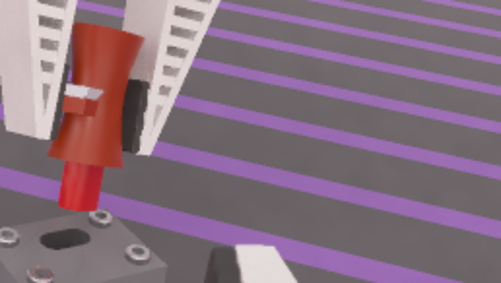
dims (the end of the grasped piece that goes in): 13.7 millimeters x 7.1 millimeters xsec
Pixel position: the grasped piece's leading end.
(77, 208)
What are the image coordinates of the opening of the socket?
(65, 238)
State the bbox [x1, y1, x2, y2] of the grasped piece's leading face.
[58, 205, 95, 211]
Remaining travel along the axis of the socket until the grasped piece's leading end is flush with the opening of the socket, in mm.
10 mm
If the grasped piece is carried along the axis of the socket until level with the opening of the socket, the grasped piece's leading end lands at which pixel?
(72, 241)
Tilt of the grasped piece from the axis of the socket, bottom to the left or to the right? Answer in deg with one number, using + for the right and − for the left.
-1.3
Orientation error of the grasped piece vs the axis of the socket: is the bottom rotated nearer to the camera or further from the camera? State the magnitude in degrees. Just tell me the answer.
24.2° nearer
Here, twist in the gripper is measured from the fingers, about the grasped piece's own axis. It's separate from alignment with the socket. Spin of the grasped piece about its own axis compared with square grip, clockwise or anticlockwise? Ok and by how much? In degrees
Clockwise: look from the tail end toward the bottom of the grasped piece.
26.4° anticlockwise
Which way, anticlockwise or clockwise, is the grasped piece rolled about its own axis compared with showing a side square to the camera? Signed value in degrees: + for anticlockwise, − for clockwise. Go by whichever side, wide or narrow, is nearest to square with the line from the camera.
-27.2
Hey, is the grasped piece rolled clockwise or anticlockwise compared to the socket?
Anticlockwise
